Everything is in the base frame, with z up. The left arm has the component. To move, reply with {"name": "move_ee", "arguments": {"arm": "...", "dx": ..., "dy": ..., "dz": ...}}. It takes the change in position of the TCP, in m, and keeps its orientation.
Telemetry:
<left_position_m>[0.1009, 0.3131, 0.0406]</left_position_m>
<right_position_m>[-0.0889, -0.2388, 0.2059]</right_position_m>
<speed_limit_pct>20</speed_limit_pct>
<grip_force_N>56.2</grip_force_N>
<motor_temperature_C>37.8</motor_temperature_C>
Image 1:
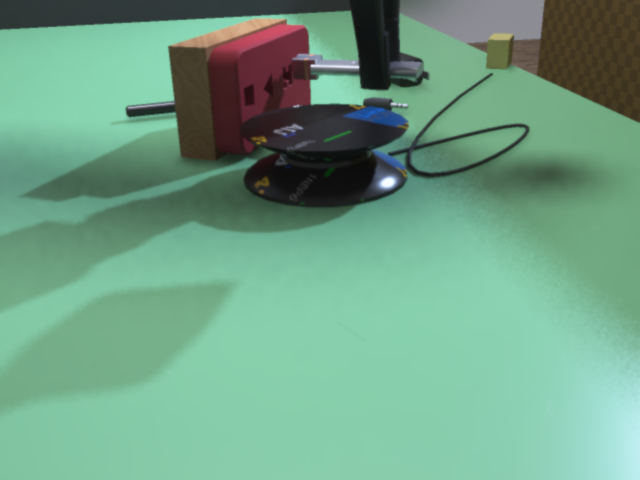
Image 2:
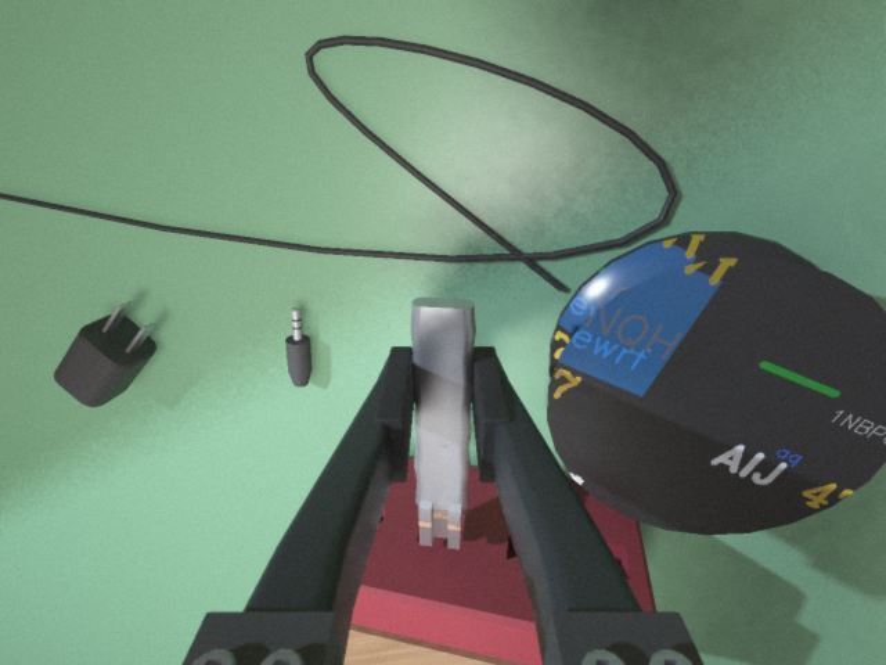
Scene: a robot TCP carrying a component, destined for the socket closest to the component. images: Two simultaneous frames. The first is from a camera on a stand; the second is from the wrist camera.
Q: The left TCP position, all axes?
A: [0.1009, 0.3131, 0.0406]
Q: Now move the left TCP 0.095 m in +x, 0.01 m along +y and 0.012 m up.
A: {"name": "move_ee", "arguments": {"arm": "left", "dx": 0.0950, "dy": 0.0100, "dz": 0.0120}}
